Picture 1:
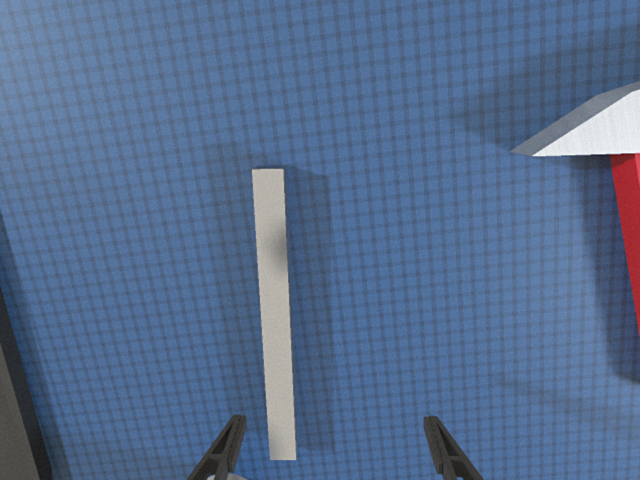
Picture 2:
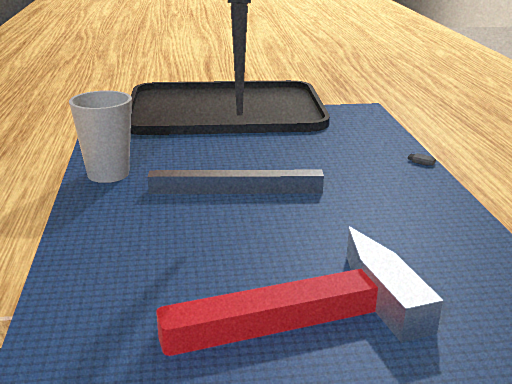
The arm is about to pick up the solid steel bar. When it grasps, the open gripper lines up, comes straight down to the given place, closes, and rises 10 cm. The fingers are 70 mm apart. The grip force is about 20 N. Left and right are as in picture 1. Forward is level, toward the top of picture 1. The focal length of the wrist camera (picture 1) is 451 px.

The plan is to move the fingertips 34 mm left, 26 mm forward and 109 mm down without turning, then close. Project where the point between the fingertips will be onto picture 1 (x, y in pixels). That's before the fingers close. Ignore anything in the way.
[278, 268]

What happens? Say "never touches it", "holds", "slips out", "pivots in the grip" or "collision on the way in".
holds

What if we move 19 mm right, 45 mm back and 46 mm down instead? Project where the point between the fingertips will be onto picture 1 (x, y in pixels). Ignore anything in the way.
[370, 438]

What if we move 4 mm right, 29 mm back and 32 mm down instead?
[341, 429]
